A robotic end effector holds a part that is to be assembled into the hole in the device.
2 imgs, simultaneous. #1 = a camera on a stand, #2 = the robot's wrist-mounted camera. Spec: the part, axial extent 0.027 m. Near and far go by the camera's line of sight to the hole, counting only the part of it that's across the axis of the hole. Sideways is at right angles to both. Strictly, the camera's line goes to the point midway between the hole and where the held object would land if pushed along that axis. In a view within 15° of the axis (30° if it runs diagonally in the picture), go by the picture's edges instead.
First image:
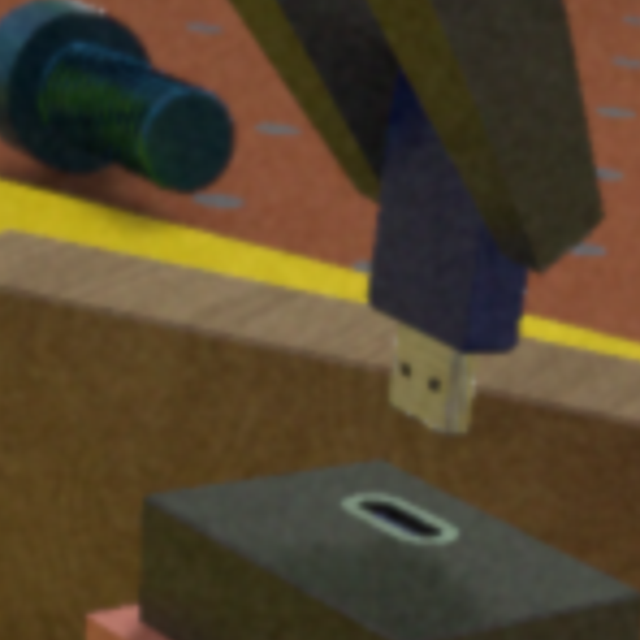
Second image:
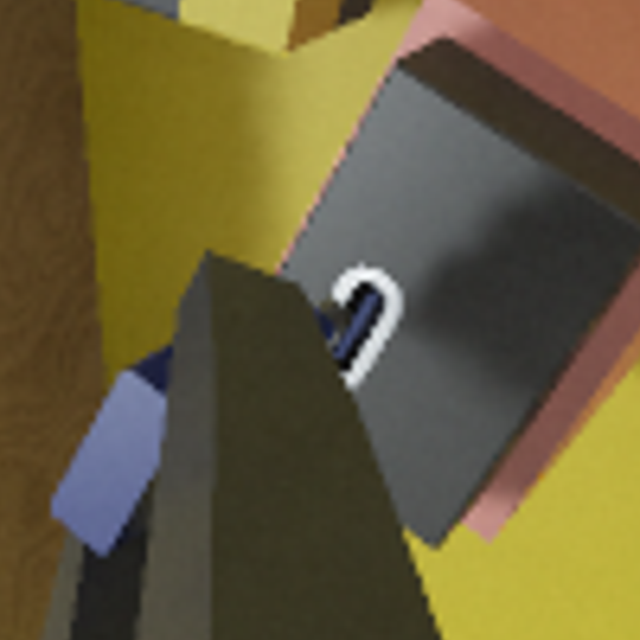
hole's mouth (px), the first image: (400, 519)
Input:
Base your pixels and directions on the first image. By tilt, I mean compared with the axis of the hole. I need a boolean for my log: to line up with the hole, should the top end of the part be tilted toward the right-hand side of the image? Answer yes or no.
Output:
no
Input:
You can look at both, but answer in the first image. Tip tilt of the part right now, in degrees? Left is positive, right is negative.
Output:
+4°
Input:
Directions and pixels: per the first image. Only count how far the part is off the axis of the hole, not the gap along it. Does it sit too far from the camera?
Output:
No.
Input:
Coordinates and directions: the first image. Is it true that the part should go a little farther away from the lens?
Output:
Yes
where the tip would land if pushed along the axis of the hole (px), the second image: (364, 305)
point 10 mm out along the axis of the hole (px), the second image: (298, 372)
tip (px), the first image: (427, 418)
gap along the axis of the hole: 9 mm
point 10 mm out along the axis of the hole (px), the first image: (408, 395)
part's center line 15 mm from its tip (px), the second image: (215, 404)
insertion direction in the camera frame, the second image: [0.47, -0.32, 0.82]
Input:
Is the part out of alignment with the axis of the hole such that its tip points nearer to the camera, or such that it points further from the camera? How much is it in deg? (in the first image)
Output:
1° nearer
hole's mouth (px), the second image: (351, 329)
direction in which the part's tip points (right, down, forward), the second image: [0.51, -0.26, 0.82]
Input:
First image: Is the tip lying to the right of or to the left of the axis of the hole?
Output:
right
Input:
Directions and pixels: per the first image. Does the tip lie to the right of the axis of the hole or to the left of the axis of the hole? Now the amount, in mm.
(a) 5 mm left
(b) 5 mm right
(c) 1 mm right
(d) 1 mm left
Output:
c
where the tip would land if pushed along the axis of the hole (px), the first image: (419, 528)
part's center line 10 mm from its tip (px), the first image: (445, 290)
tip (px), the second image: (317, 343)
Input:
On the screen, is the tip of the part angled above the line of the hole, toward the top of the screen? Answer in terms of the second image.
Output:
No
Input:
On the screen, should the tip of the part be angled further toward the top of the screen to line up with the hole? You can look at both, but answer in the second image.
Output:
Yes
